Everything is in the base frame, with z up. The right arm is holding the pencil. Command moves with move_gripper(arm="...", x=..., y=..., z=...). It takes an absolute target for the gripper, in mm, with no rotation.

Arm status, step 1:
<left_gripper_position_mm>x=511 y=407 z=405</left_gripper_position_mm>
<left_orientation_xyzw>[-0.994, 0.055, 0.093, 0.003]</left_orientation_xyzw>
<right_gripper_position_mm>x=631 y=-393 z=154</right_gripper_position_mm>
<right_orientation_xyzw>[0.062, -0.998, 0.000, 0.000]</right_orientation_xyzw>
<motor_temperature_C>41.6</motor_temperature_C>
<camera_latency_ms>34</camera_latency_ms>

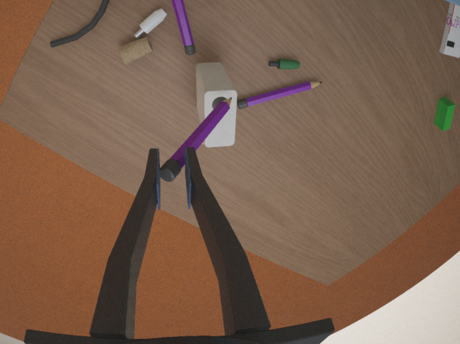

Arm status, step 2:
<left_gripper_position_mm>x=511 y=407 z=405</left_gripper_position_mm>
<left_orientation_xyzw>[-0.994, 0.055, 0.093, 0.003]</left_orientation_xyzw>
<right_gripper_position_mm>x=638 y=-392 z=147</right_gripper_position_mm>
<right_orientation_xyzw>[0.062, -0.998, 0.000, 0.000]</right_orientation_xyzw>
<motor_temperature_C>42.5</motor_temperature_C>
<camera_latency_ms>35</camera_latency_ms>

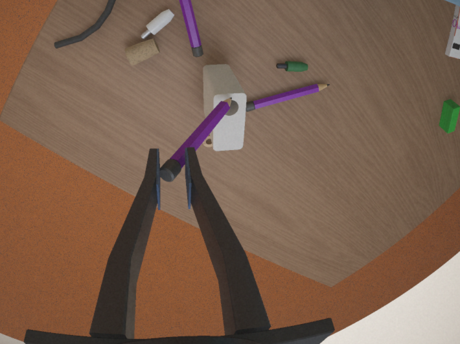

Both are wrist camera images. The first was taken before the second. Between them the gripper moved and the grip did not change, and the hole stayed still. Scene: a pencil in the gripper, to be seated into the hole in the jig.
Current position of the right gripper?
x=638 y=-392 z=147
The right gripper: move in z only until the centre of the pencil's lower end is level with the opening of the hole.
move_gripper(arm="right", x=638, y=-392, z=147)
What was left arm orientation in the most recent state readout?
[-0.994, 0.055, 0.093, 0.003]
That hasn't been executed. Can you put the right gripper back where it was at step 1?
move_gripper(arm="right", x=631, y=-393, z=154)
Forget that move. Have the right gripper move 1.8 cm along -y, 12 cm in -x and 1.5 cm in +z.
move_gripper(arm="right", x=518, y=-410, z=162)
